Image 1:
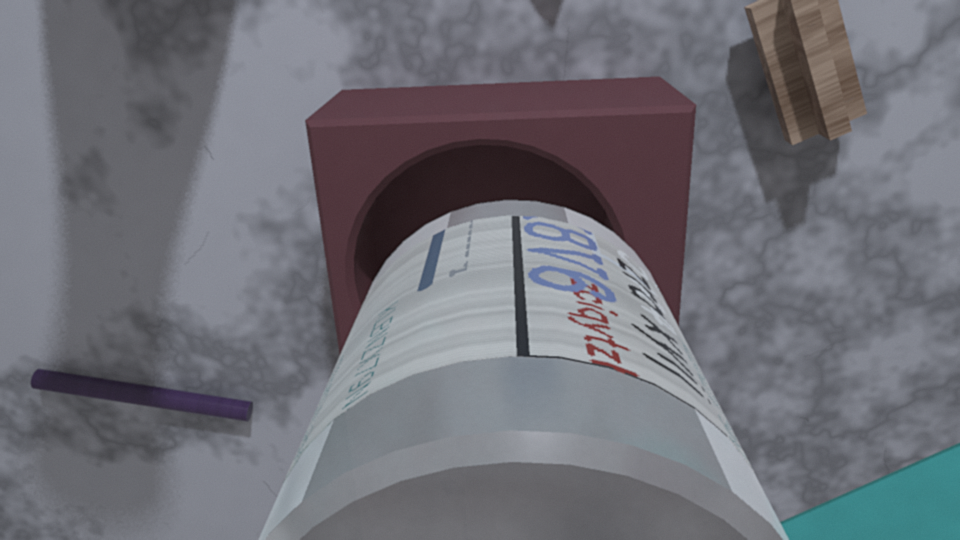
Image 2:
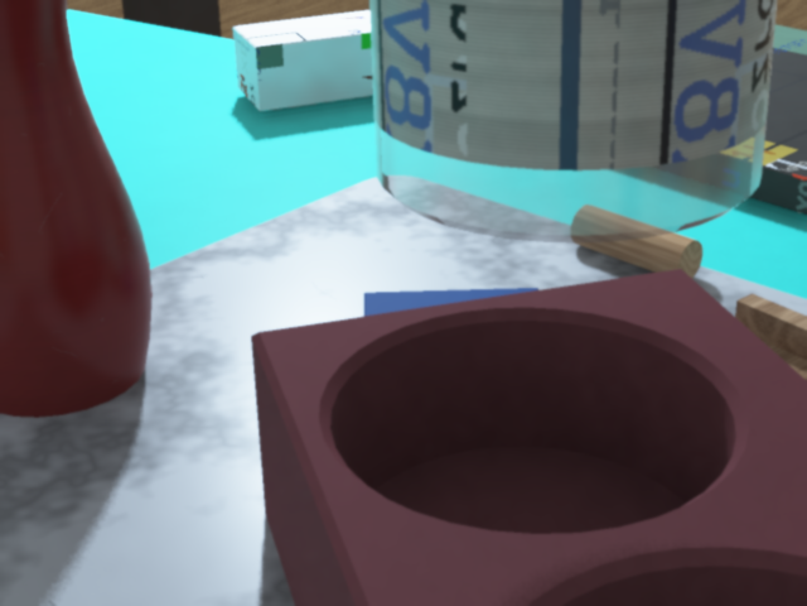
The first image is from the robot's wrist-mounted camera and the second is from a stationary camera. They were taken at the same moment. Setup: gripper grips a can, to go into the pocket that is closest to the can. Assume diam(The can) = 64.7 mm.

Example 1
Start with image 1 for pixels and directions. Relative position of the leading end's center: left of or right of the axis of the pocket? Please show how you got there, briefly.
Leading end at [512, 343], pocket at [486, 279]
Gap along the axis ≈ 41.8 mm
Pushed straight in, it lands at [510, 264]
Its miss has a component of 24.4 px right
Scale that way ≈ 3.71 px/mm
Offset = 24.4 / 3.71 = 6.6 mm
So: right
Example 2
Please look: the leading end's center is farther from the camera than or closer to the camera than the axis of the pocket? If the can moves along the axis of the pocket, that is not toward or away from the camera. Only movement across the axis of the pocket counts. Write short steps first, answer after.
Image 1: leading end at [512, 343], pocket at [486, 279]
Image 2: leading end at [565, 176], pocket at [531, 404]
Let g be the gap along the axis, d the offset away from image 1's camera, and s the offset to the right in image 1
s ≈ 6.6 mm
In image 1 it looks 13.5 mm out along the axis: 0.42 g + 0.91 d - 0.04 s = 13.5
In image 2 it looks 39.0 mm out along the axis: 0.85 g - 0.49 d + 0.17 s = 39.0
Solving: g = 42.1 mm, d = -4.3 mm
So: closer
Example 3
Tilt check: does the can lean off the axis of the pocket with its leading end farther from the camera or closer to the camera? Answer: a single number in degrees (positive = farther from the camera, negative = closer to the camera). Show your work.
If it were straight, the can would be seen about 30° from end-on
It's seen about 28° from end-on
Its tail end leans 30 - 28 = 2° closer to the camera, so its leading end points farther from the camera
So: 2
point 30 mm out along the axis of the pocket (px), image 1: [483, 333]
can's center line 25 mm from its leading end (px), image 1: [514, 408]
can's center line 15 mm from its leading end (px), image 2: [567, 90]
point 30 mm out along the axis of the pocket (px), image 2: [535, 253]
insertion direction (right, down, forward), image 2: [0.02, 0.90, 0.44]
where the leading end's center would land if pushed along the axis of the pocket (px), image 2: [557, 387]
